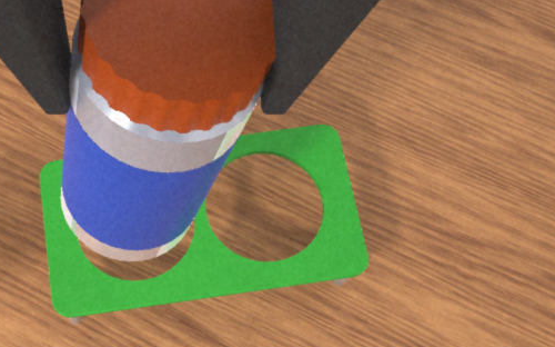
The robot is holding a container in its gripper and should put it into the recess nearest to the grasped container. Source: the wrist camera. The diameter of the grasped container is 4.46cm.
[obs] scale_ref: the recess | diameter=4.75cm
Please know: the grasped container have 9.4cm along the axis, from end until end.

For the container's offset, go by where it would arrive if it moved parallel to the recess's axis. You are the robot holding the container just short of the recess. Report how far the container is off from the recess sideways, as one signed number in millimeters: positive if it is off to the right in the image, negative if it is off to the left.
-1.3 mm
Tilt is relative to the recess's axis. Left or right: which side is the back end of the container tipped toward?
Right
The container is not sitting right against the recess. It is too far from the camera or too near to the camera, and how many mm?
Too near to the camera, by 7.9 mm.
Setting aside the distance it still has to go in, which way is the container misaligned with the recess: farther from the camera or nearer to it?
Nearer
